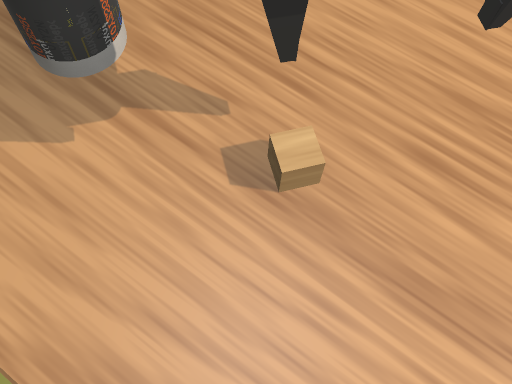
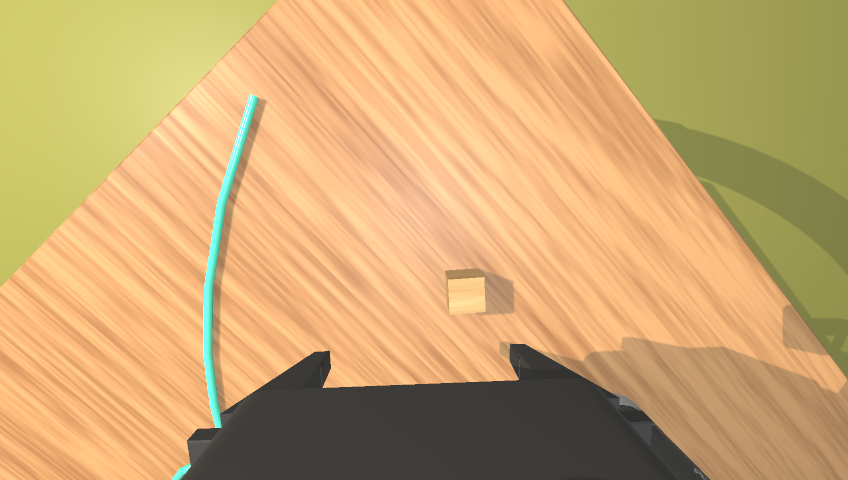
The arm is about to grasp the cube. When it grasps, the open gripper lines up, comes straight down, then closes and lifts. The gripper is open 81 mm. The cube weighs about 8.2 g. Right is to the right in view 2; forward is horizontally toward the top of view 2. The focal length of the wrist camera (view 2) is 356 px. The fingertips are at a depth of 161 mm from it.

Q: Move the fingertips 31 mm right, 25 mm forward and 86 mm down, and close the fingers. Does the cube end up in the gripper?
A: No

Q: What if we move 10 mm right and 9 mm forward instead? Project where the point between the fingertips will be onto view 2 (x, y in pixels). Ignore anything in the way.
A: (442, 336)

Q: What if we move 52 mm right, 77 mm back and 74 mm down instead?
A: (494, 406)

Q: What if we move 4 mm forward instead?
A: (420, 348)

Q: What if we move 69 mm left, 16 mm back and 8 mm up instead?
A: (261, 401)
